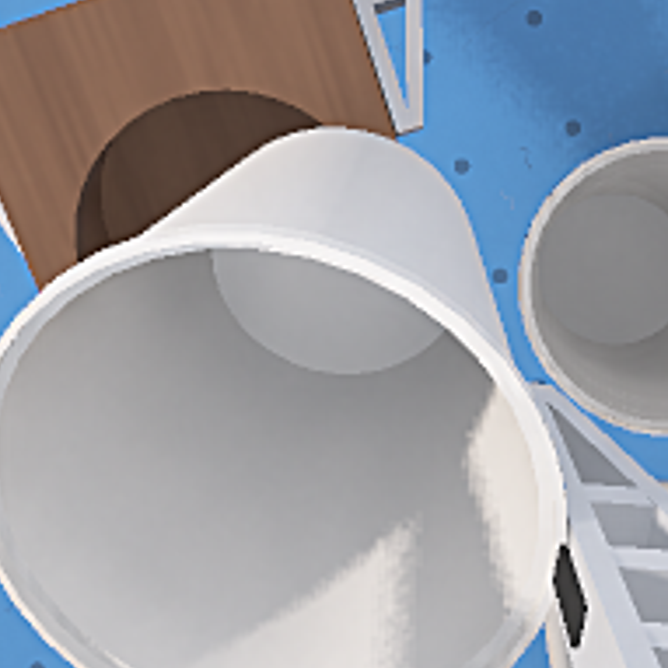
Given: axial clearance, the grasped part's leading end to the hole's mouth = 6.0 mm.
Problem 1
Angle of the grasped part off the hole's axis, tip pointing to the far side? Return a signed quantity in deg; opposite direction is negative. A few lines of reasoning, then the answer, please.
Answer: If it were straight, the grasped part would be seen about 19° from end-on
It's seen about 25° from end-on
Its back end leans 25 - 19 = 6° to the far side, so its tip points to the near side
Final answer: -6

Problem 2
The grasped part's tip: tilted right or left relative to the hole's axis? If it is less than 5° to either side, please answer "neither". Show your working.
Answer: Tip at (338, 257)
50 mm back along its center line: (277, 441)
If it were straight, that would be at (359, 403)
The difference has a component of 80.1 px left
At about 9.15 px/mm, that's 80.1 / 9.15 = 8.8 mm
Its back end leans asin(8.8 / 50) = 10° that way, so its tip points right
Final answer: Right

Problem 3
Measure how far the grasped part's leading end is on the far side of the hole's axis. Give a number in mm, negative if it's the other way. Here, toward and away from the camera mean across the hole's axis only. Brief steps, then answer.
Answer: Tip at (338, 257), hole at (226, 239)
Gap along the axis ≈ 6.0 mm
Pushed straight in, it lands at (337, 245)
Its miss has a component of 3.8 px to the far side
Scale that way ≈ 6.1 px/mm
Offset = 3.8 / 6.1 = 0.6 mm
Final answer: 0.6

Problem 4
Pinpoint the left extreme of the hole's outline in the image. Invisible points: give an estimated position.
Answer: (74, 237)

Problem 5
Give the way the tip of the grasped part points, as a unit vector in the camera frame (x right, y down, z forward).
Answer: [0.16, -0.35, 0.92]
